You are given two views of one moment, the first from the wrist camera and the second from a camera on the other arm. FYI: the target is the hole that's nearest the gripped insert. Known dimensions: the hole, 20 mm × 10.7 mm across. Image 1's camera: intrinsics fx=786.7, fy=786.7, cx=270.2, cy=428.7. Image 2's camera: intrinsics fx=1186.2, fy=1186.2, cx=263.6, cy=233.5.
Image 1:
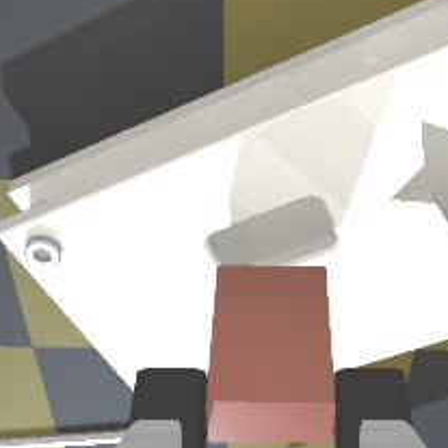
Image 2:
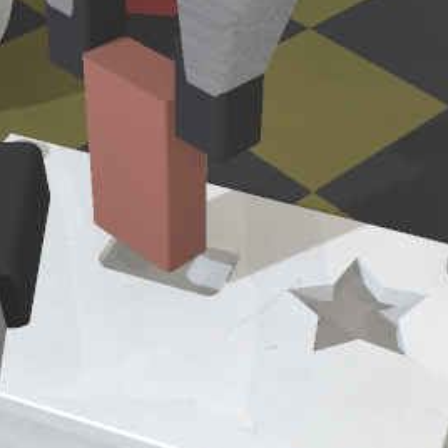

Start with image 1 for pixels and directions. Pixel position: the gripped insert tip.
[271, 286]

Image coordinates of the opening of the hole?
[272, 242]

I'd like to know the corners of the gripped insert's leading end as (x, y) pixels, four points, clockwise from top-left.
[216, 265], [326, 265], [324, 306], [218, 306]

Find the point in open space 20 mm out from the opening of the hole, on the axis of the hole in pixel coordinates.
[276, 328]

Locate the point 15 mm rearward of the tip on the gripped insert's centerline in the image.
[271, 349]

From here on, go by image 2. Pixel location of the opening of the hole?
[169, 257]

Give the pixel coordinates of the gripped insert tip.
[149, 236]

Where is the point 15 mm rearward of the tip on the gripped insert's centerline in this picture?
[147, 155]

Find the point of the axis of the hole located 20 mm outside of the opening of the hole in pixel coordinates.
[165, 158]

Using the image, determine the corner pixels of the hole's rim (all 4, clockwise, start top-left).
[127, 221], [240, 251], [215, 295], [98, 262]

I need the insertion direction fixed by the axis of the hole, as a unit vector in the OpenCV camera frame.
[-0.02, 0.75, 0.67]

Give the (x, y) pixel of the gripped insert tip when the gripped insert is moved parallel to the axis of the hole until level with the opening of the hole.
[151, 267]

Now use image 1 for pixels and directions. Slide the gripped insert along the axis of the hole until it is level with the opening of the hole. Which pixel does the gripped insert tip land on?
[270, 259]

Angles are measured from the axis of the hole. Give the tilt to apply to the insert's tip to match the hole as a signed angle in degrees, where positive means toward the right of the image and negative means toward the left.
-2°

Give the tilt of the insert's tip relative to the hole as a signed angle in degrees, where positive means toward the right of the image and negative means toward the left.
+2°

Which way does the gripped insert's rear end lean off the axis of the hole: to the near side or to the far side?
Near side

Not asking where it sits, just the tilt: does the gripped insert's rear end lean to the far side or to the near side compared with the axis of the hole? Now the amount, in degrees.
3° to the near side

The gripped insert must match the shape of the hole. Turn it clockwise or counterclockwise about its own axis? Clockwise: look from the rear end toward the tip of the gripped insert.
Counterclockwise

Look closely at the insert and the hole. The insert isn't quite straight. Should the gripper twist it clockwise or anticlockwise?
anticlockwise

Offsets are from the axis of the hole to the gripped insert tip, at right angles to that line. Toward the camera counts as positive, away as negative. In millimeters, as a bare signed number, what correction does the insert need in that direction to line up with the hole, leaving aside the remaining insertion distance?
3.6

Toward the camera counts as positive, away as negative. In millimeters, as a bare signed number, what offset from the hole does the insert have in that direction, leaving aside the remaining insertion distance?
-3.6

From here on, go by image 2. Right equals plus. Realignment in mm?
3.0 mm
